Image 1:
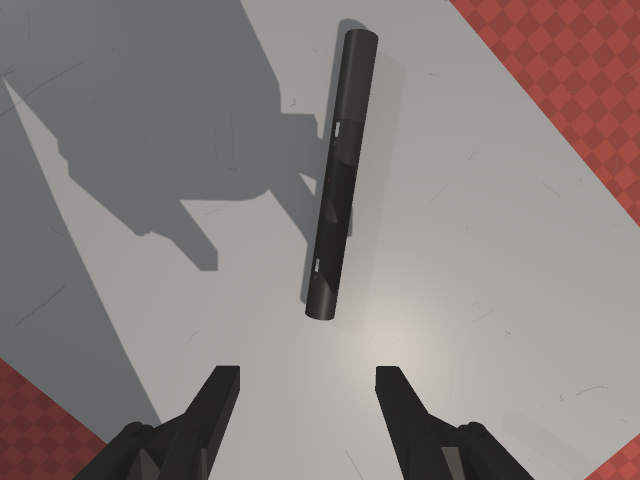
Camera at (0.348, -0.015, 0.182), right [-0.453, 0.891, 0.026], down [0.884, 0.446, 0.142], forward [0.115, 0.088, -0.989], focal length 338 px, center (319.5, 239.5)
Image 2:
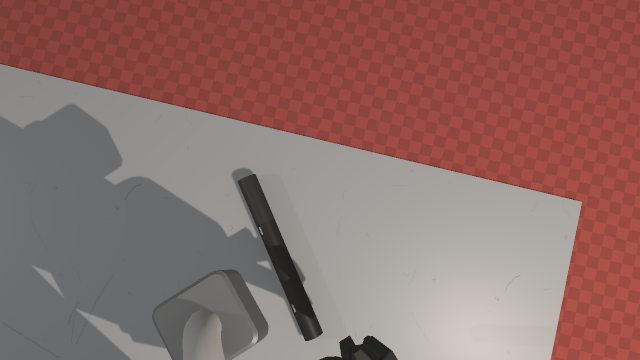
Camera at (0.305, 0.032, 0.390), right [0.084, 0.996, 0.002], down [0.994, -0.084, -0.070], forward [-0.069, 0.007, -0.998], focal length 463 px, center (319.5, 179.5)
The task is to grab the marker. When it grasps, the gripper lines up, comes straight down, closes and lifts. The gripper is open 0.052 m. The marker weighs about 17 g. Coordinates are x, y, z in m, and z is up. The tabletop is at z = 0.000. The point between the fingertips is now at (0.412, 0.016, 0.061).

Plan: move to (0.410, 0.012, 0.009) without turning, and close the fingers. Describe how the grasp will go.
It slips out as the fingers close.
